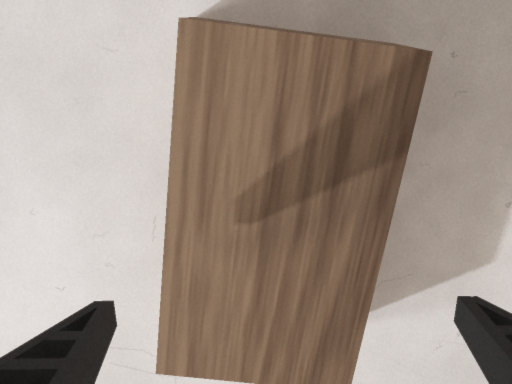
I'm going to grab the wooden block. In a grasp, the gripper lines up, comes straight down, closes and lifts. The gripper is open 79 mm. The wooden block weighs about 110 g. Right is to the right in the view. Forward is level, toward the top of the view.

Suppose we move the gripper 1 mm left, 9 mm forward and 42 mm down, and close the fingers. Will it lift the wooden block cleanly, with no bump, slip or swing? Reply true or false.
true

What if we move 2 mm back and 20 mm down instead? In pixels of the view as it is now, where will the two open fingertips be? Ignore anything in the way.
(136, 277) and (425, 273)

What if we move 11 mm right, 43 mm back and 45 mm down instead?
(194, 341) and (418, 338)
